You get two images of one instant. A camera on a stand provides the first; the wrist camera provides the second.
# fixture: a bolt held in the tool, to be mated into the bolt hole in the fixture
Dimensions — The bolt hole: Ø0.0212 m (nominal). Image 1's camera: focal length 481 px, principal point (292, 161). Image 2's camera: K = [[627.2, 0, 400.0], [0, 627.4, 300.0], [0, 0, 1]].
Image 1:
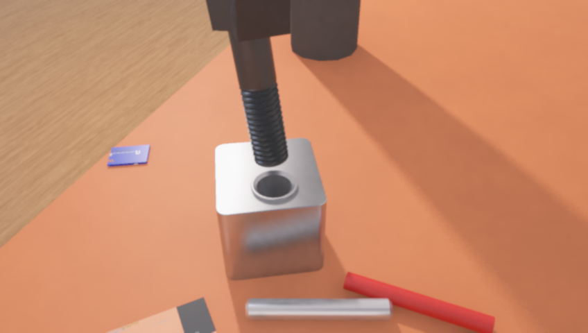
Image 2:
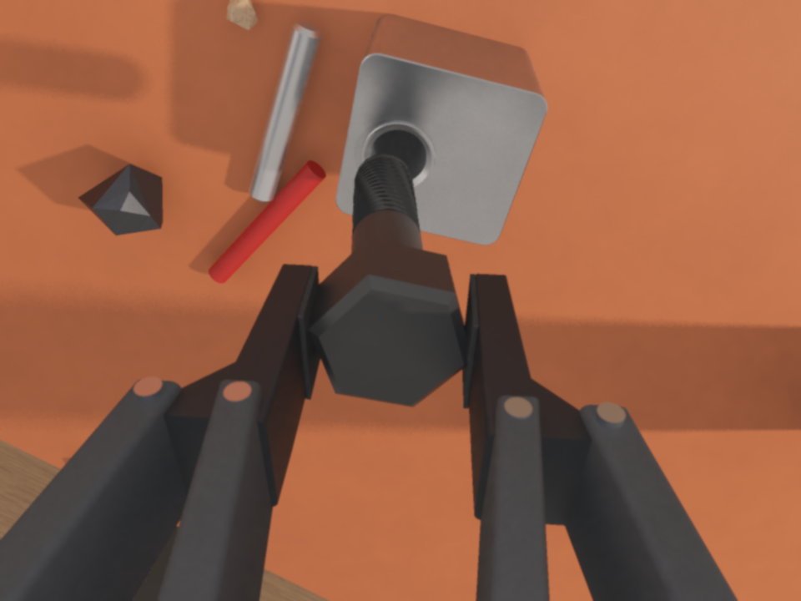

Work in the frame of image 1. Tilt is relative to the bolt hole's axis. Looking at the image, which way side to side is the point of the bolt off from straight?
Right
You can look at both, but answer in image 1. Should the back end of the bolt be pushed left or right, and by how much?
Right, 6°
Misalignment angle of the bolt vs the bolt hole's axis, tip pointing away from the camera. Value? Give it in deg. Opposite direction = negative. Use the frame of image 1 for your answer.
-4
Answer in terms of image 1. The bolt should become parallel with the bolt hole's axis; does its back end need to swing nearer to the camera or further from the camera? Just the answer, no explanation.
nearer
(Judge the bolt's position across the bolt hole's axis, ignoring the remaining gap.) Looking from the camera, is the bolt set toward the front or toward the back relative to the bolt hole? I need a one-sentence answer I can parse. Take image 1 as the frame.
It is set toward the front.
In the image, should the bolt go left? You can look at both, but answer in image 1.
No
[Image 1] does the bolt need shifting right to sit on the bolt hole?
yes
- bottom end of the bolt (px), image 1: (271, 158)
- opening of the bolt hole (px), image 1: (274, 183)
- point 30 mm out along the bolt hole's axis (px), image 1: (272, 142)
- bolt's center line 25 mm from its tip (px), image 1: (264, 119)
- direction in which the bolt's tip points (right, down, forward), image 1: [0.12, 0.82, 0.56]
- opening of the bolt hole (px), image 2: (397, 159)
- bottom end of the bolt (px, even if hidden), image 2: (383, 181)
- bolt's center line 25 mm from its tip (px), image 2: (385, 211)
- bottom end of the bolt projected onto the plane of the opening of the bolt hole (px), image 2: (388, 154)
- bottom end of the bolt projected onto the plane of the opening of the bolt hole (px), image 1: (272, 188)
